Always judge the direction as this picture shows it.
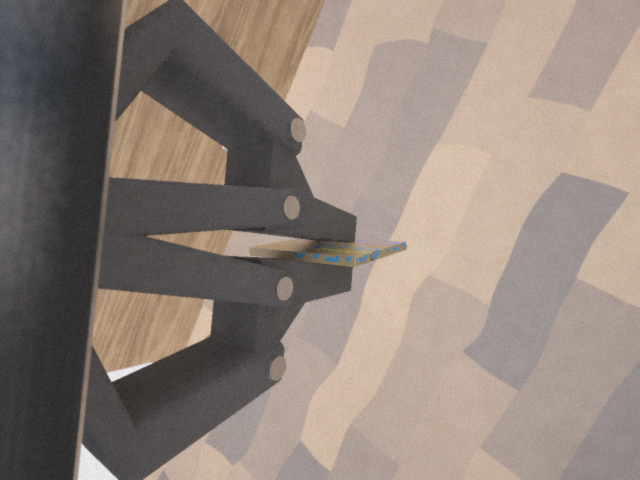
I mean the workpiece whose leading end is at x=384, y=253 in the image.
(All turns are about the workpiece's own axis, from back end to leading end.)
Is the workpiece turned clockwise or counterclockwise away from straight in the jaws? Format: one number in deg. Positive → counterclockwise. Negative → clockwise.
11

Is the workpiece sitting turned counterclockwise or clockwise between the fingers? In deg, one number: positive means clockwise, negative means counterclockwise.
-11
